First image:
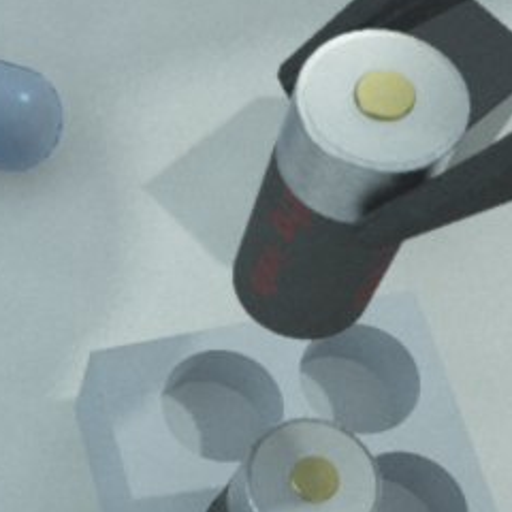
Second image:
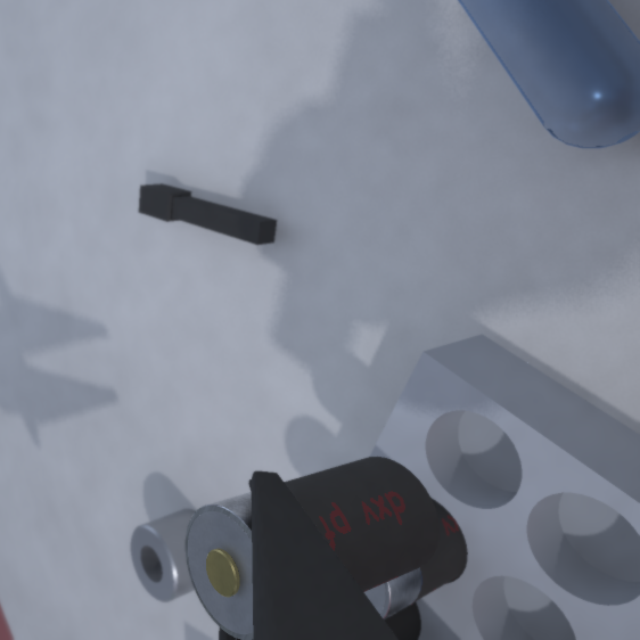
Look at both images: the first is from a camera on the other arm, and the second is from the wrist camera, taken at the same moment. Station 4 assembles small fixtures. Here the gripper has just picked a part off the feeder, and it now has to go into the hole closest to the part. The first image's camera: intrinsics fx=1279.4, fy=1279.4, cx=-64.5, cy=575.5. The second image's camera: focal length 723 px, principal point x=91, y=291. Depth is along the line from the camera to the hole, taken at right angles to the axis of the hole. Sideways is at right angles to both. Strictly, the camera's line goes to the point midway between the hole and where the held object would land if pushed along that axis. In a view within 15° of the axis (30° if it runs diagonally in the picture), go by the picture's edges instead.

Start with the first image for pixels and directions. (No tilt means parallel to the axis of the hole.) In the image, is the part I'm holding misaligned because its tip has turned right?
Yes

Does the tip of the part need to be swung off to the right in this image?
No.

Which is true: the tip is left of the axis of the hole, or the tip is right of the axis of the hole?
right

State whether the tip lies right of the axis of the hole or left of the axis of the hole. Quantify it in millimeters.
right, 1.3 mm

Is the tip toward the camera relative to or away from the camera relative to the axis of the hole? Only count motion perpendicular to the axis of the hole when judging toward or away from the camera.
away

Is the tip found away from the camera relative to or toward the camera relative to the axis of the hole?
away

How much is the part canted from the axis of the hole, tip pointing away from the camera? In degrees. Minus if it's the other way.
0
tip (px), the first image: x=301, y=279
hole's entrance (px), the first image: x=222, y=405
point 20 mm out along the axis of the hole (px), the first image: x=246, y=363
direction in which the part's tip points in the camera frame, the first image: [0.02, 0.33, 0.94]
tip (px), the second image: x=388, y=512
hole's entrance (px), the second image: x=470, y=459
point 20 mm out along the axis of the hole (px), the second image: x=426, y=479
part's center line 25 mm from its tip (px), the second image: x=313, y=539
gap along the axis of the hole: 44.7 mm
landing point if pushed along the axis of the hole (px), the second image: x=495, y=462
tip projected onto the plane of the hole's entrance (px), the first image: x=241, y=384
